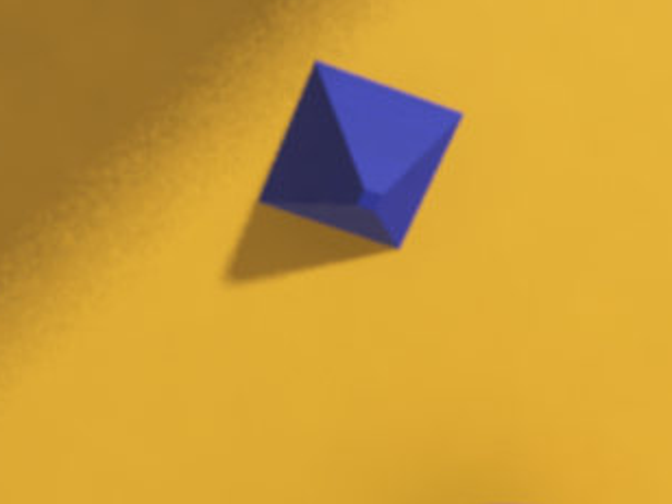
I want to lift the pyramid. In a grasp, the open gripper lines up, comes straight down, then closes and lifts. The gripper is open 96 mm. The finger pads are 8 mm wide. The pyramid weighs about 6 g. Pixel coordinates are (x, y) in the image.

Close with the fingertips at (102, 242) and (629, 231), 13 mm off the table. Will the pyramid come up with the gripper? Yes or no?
No
